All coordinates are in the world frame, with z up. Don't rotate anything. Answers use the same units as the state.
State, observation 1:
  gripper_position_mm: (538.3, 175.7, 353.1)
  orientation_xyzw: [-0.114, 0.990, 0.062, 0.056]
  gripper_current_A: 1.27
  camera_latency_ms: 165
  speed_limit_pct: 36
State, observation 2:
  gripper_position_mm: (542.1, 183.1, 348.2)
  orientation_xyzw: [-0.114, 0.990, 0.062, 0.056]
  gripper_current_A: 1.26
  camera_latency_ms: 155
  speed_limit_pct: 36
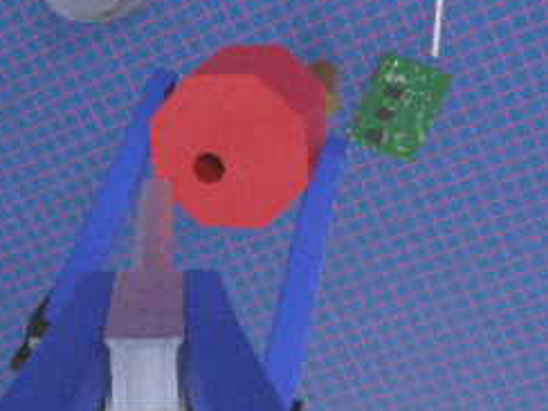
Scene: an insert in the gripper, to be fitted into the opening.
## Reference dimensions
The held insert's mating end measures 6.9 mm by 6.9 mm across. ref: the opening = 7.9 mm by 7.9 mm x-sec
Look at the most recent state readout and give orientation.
[-0.114, 0.990, 0.062, 0.056]

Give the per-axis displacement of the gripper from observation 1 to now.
(3.8, 7.4, -4.9)

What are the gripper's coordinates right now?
(542.1, 183.1, 348.2)

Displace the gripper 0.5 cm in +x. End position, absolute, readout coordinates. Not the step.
(547.1, 183.1, 348.2)
